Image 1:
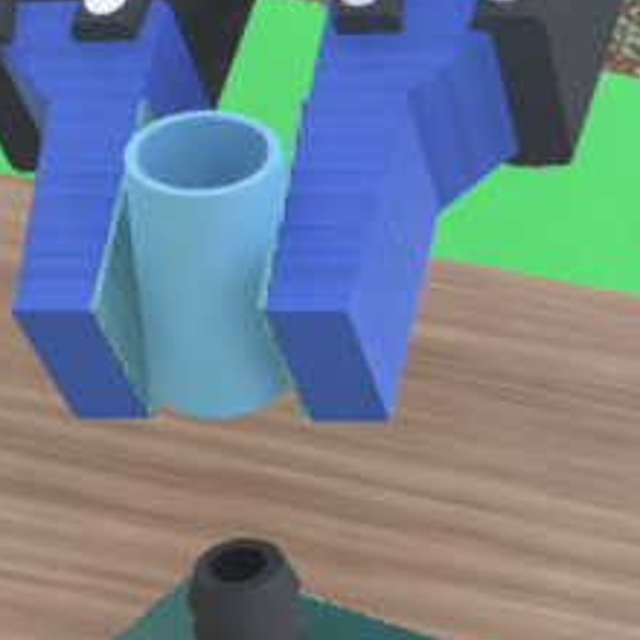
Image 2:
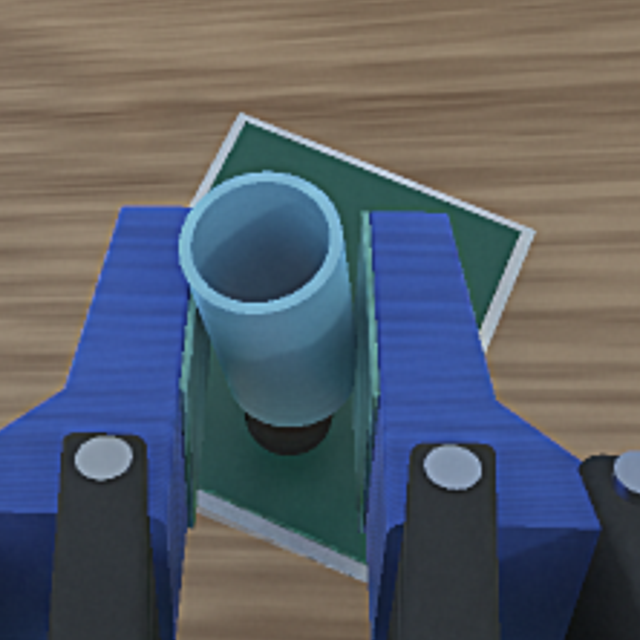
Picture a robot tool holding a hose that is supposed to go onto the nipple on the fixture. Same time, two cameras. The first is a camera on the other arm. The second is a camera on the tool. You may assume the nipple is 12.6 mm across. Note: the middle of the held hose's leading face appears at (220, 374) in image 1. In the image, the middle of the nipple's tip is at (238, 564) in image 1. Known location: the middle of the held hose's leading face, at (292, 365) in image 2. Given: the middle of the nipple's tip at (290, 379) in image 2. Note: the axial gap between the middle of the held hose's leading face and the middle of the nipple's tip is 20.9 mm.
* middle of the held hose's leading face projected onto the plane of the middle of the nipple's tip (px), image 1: (250, 536)
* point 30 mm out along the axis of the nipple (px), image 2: (295, 291)
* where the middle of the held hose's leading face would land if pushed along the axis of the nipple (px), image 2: (289, 417)
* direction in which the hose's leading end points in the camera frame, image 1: [0.01, 0.76, 0.65]
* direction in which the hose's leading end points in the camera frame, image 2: [0.13, 0.45, 0.88]
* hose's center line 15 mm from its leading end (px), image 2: (276, 303)
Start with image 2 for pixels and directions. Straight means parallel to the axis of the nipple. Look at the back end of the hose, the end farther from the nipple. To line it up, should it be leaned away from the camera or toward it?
Toward it
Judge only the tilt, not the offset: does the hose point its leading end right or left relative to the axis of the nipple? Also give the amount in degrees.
7.7° right
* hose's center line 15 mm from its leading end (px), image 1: (210, 256)
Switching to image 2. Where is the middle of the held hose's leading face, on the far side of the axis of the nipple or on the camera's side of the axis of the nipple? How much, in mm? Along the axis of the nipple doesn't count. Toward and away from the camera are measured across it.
5.2 mm to the camera's side
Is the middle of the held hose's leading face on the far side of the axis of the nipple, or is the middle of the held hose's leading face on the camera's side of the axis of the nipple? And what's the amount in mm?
5.2 mm to the camera's side
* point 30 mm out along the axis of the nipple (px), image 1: (191, 324)
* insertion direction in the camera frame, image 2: [0.01, 0.36, 0.93]
